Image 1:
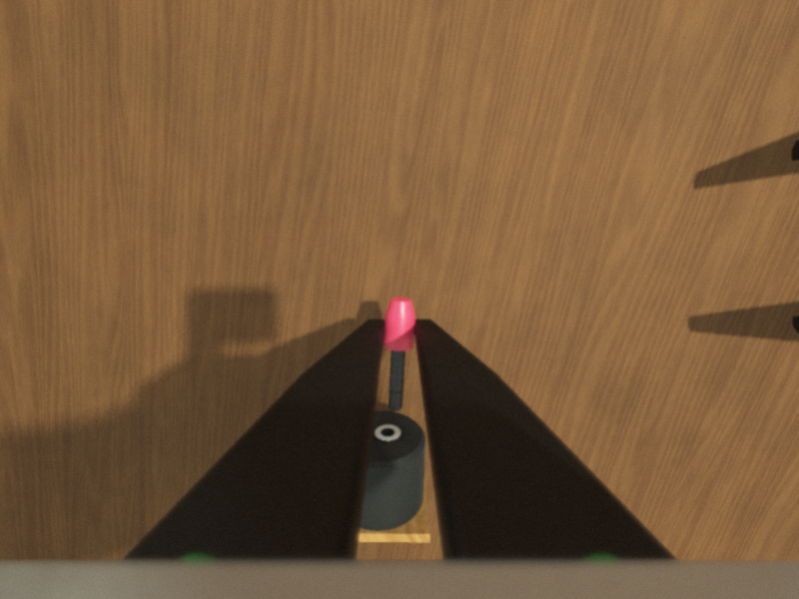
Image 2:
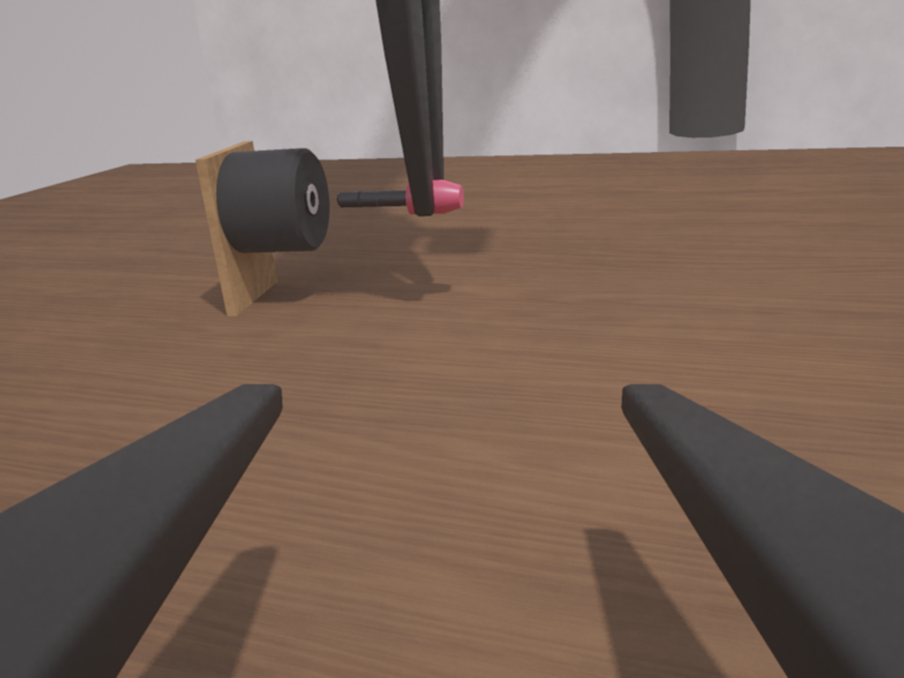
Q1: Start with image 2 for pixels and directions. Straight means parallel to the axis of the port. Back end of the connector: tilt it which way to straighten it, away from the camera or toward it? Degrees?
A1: Away from the camera, 2°
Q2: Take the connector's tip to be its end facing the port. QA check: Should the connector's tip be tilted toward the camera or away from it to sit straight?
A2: The tip should be tilted 2° toward the camera.
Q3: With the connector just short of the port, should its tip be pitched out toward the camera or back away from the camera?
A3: Out toward the camera
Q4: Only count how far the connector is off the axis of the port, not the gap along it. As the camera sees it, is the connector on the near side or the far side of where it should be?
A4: the near side
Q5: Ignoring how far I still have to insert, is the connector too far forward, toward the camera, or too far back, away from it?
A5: It's too far forward.
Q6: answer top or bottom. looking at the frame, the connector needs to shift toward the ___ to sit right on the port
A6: top
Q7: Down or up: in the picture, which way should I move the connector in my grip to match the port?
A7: up
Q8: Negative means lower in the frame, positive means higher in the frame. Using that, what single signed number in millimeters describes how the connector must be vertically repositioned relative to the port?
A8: +1 mm
